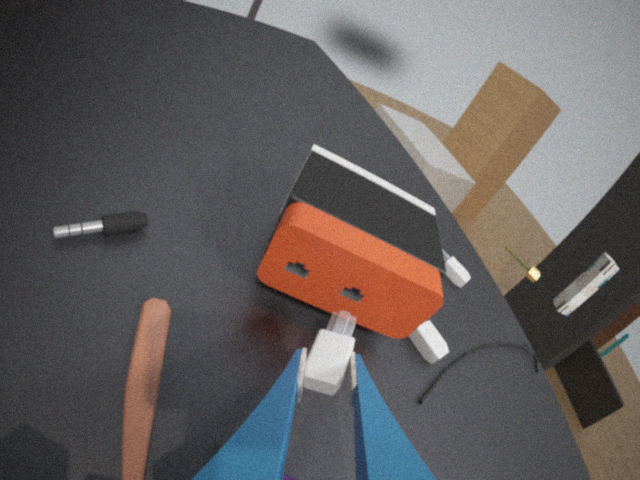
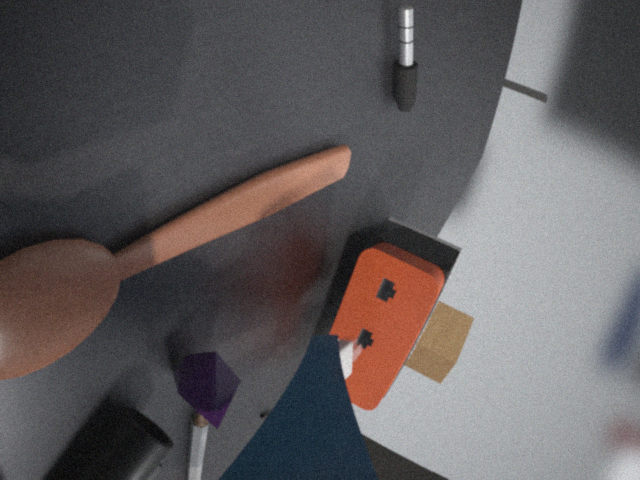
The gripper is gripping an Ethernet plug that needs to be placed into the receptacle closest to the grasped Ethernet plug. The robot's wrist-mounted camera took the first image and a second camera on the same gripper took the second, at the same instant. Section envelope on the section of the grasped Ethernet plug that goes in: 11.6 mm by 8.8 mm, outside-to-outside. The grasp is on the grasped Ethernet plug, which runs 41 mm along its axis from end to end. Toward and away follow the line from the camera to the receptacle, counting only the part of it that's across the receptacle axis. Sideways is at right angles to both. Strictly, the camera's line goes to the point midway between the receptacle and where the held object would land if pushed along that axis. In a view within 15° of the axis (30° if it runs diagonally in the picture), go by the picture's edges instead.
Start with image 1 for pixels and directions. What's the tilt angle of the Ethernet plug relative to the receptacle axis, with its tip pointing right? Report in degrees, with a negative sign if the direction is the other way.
9
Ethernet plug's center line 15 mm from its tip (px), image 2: (340, 355)
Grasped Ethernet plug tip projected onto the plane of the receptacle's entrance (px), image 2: (363, 334)
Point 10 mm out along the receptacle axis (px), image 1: (350, 309)
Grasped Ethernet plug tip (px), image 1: (344, 318)

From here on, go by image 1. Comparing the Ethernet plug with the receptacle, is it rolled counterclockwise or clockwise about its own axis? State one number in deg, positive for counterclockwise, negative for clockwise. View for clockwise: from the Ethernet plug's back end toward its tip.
23

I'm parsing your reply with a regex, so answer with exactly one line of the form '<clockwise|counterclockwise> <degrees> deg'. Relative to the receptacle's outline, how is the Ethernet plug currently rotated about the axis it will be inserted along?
counterclockwise 23 deg
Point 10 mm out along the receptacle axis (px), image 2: (356, 346)

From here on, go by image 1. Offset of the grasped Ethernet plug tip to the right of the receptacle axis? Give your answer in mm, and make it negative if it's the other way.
-2.5

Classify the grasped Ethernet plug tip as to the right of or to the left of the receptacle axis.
Left
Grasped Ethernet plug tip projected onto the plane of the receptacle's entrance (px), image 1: (347, 294)
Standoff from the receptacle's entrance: 16.6 mm

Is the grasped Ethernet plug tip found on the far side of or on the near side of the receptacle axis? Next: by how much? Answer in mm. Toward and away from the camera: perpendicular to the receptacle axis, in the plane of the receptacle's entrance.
Far side, 0.2 mm
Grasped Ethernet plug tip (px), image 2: (351, 347)
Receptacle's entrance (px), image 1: (352, 294)
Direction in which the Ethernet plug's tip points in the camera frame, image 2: [0.41, 0.01, 0.91]
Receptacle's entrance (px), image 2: (363, 338)

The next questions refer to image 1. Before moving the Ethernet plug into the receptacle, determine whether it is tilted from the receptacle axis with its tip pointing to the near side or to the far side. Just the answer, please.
Far side

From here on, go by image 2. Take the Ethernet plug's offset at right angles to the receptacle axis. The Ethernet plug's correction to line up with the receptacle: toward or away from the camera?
Away

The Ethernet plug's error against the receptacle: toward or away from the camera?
Toward

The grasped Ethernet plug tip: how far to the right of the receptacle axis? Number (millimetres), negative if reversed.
-1.7

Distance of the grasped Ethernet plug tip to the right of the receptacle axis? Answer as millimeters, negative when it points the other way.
-1.7
